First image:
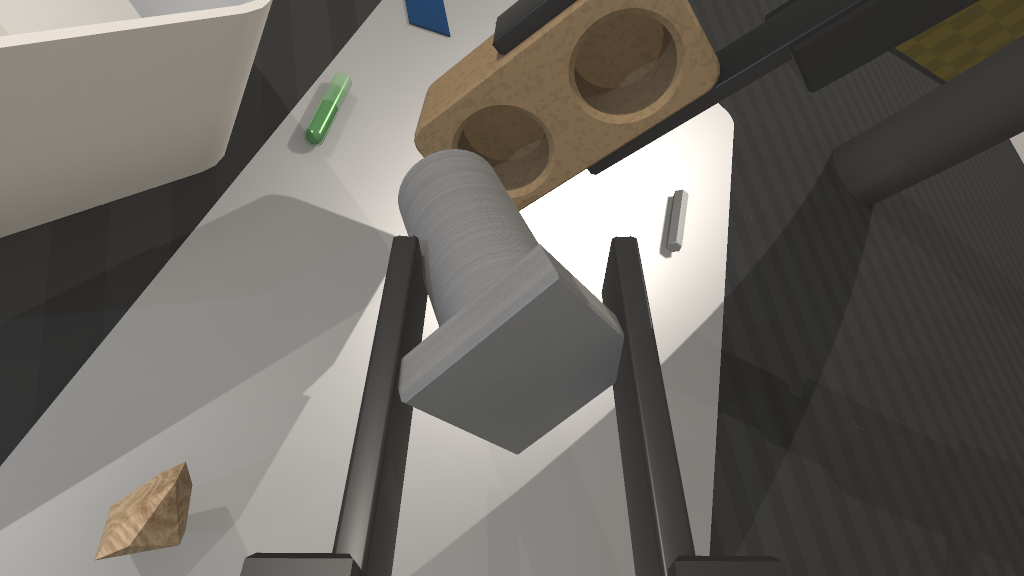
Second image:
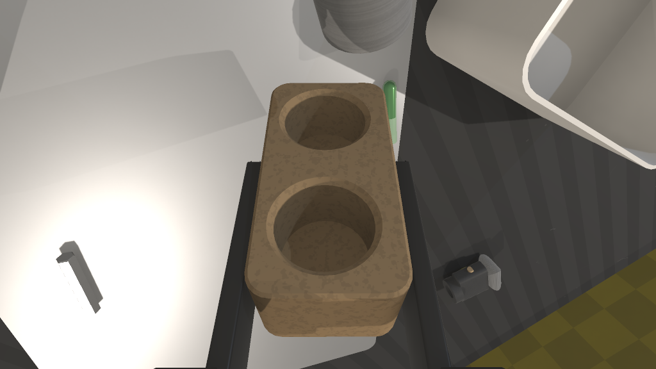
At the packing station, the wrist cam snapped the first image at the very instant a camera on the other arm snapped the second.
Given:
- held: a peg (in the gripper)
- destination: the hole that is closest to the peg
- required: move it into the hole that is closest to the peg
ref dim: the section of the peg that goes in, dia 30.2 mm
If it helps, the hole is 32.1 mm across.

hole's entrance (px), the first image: (503, 154)
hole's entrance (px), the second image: (324, 117)
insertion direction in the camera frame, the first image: [0.01, -0.67, 0.75]
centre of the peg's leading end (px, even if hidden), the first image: (447, 192)
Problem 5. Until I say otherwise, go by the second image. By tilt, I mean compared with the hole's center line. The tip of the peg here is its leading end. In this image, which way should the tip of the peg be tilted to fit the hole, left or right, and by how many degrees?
Left, 11 degrees
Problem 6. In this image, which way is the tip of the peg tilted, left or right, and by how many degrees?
Right, 11 degrees
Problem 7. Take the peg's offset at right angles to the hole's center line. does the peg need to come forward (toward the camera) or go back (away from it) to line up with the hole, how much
forward, 10 mm
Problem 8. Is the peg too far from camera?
Yes
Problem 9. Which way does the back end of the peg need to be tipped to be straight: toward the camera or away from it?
The back end needs to be tipped away from the camera.
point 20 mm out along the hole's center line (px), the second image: (324, 73)
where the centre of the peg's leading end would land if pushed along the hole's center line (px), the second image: (359, 102)
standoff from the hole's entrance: 34 mm
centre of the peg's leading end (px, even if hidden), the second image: (366, 22)
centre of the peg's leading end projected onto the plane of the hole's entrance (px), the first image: (456, 139)
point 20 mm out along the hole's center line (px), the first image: (502, 185)
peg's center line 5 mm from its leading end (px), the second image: (364, 10)
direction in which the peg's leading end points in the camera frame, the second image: [0.21, 0.39, 0.90]
